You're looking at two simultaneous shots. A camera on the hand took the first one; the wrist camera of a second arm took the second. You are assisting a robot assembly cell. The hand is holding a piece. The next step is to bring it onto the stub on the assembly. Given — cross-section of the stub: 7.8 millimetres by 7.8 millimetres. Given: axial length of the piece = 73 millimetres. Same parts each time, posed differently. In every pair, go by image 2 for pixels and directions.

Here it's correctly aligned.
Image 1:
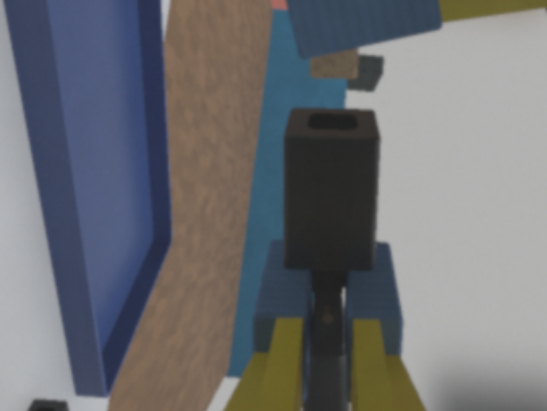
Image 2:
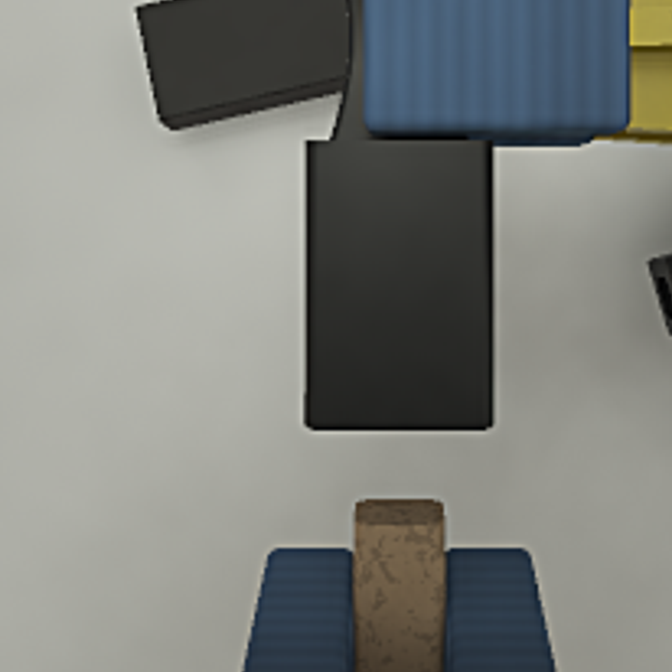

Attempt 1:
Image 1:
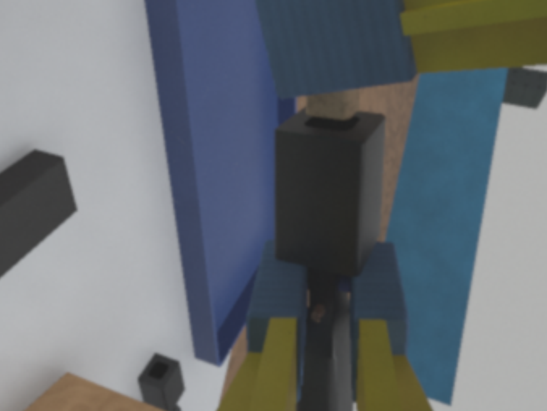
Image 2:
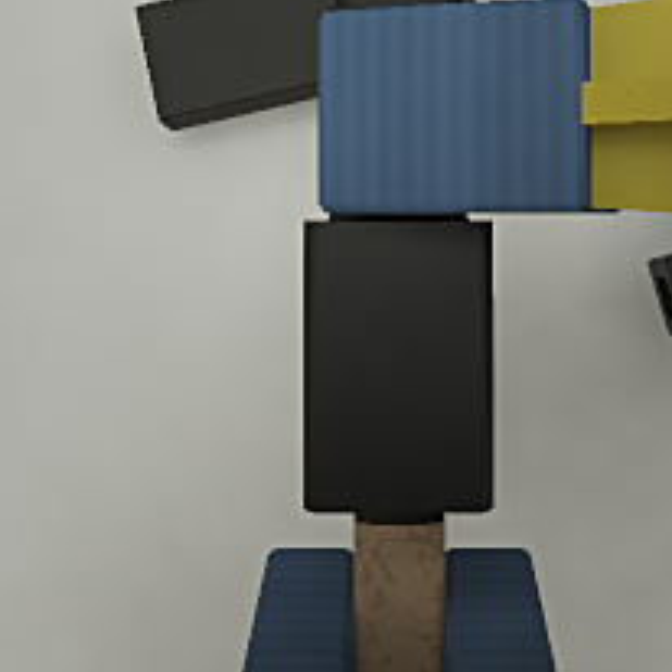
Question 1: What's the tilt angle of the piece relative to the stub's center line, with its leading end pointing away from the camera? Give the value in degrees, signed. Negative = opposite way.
0

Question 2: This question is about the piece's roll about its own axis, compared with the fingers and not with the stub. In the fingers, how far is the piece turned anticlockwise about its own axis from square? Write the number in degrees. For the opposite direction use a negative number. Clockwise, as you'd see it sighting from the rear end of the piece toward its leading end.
18

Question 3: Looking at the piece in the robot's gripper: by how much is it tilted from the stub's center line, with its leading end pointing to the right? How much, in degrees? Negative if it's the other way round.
0

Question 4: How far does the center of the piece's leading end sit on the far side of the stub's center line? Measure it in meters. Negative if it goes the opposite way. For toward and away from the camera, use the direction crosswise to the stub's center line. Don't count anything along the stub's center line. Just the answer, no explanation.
0.000

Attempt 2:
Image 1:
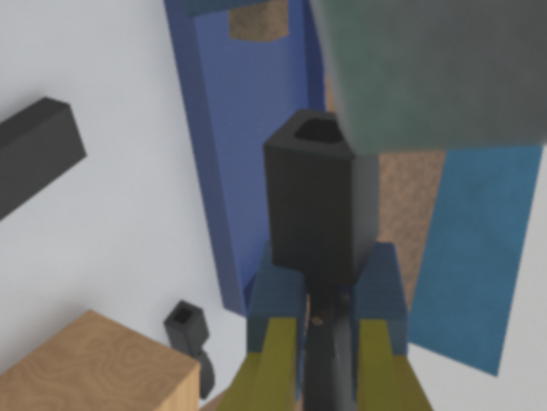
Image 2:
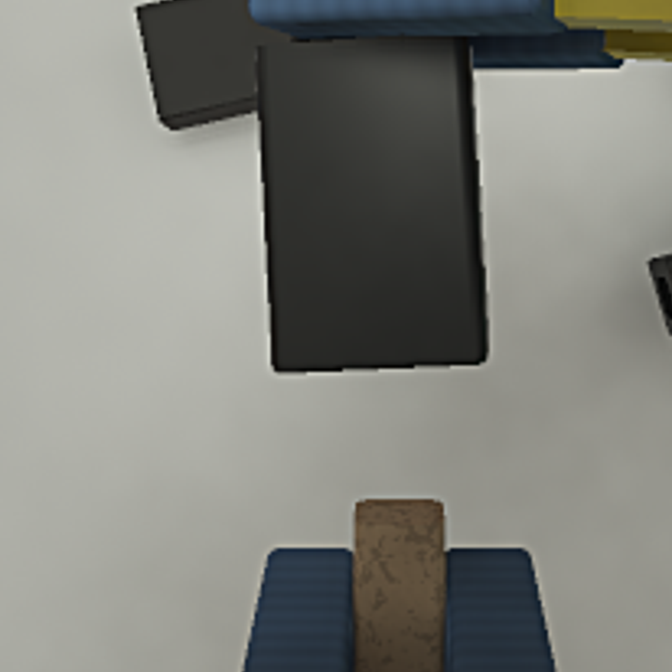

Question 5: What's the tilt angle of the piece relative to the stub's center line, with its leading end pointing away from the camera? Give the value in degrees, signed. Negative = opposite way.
0

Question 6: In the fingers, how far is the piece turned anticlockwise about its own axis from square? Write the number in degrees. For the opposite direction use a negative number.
19

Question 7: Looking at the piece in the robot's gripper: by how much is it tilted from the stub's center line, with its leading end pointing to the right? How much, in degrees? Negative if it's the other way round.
3

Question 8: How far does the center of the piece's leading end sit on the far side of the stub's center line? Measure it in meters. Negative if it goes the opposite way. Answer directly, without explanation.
-0.011
